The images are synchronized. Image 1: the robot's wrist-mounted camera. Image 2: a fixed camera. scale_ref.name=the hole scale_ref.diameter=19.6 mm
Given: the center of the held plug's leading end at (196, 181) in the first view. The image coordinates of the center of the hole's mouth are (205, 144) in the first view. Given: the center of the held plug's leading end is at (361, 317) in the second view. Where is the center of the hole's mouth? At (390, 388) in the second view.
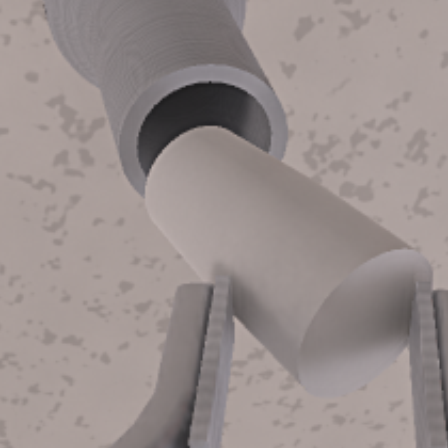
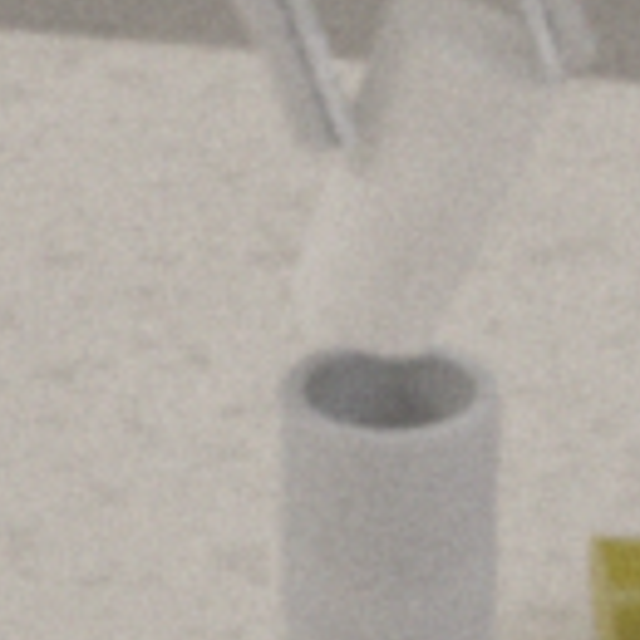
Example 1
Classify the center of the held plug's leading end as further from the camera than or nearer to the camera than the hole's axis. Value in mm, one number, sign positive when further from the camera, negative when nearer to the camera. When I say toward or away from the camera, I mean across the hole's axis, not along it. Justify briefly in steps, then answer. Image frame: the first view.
The first view: leading end at (196, 181), hole at (205, 144)
The second view: leading end at (361, 317), hole at (390, 388)
Let g be the gap along the axis, d the offset away from the first view's camera, and s the offset to the right in the first view
s ≈ -3.0 mm
In the first view it looks 4.0 mm out along the axis: 0.55 g + 0.83 d + 0.02 s = 4.0
In the second view it looks 7.8 mm out along the axis: 0.88 g - 0.45 d + 0.17 s = 7.8
Solving: g = 8.9 mm, d = -1.0 mm
Final answer: -1.0
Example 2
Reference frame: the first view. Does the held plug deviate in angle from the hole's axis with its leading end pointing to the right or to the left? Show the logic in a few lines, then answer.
Leading end at (196, 181)
30 mm back along its center line: (337, 300)
If it were straight, that would be at (252, 327)
The difference has a component of 89.9 px to the right
At about 8.67 px/mm, that's 89.9 / 8.67 = 10.4 mm
Its tail end leans asin(10.4 / 30) = 20° that way, so its leading end points to the left
Final answer: left
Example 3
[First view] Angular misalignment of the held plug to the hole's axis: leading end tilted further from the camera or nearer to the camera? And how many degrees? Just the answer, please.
6° nearer
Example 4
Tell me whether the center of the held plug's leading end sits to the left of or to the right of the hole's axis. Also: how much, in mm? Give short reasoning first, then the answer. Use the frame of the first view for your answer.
Leading end at (196, 181), hole at (205, 144)
Gap along the axis ≈ 9.0 mm
Pushed straight in, it lands at (183, 146)
Its miss has a component of 21.3 px to the left
Scale that way ≈ 7.01 px/mm
Offset = 21.3 / 7.01 = 3.0 mm
Final answer: 3.0 mm left
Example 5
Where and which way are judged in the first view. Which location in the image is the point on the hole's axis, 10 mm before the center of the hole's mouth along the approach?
(221, 183)
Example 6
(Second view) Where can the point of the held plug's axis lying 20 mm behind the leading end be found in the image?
(427, 163)
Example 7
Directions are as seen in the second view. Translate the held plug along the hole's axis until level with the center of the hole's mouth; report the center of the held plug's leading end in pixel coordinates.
(361, 388)
